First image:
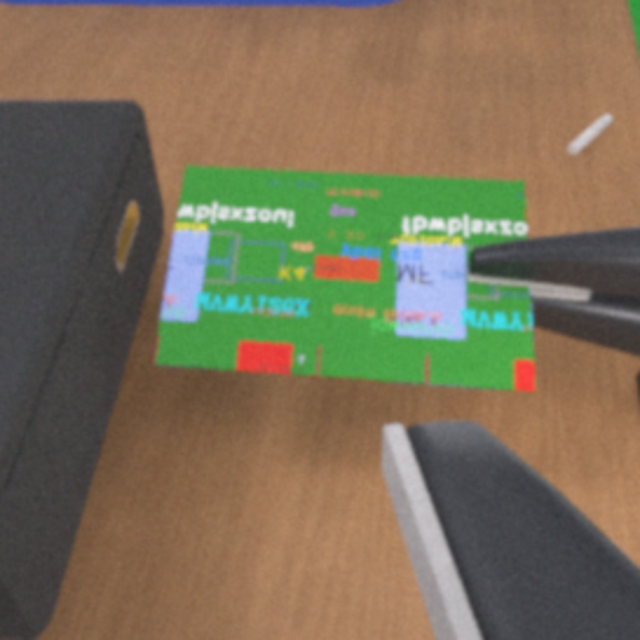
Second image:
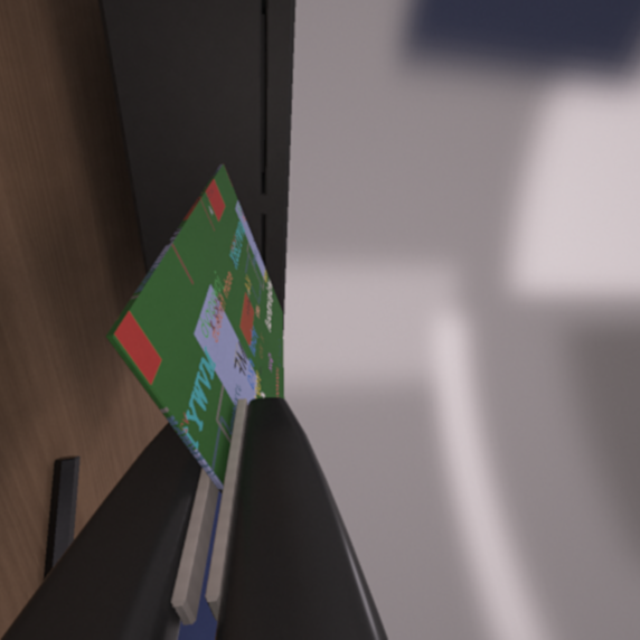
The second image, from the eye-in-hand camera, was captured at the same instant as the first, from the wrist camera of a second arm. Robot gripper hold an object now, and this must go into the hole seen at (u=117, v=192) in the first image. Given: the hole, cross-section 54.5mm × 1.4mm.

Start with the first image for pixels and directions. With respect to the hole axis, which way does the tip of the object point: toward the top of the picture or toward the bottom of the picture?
up
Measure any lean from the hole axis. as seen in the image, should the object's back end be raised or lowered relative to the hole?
it should be raised.
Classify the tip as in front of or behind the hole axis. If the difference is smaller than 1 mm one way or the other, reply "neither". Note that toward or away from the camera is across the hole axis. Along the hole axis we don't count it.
in front
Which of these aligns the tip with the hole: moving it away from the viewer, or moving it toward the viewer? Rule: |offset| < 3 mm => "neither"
away
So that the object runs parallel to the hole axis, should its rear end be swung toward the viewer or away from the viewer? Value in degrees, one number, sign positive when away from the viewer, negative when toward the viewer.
-1
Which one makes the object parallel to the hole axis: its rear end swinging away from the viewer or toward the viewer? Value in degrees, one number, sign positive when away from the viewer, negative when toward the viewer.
-1
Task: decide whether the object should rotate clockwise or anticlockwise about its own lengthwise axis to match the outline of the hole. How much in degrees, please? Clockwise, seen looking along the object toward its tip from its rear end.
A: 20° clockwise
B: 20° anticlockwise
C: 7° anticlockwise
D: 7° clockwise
A
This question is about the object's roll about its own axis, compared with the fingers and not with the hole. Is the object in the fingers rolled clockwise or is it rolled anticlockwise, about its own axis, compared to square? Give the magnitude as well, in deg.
anticlockwise, 12°
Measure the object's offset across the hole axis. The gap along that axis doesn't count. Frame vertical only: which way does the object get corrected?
Toward the top
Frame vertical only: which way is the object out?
Toward the bottom
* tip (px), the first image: [170, 259]
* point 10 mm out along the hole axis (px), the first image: [153, 192]
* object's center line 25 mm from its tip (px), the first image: [271, 265]
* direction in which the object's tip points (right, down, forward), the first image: [-0.99, -0.06, 0.10]
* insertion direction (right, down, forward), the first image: [-0.99, -0.02, 0.13]
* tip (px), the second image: [255, 246]
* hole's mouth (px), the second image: [263, 281]
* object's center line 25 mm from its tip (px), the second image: [250, 282]
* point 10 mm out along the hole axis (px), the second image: [263, 293]
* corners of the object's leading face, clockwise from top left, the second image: [222, 169], [225, 168], [281, 309], [279, 310]
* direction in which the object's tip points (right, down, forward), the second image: [-0.13, -0.51, 0.85]
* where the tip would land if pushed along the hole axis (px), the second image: [255, 227]
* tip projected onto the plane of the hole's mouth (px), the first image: [98, 258]
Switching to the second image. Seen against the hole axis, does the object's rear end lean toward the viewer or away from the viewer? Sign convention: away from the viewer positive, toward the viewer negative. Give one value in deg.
0
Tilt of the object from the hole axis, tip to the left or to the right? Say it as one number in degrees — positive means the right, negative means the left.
2
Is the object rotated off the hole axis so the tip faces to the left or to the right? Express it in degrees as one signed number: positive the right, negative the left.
2
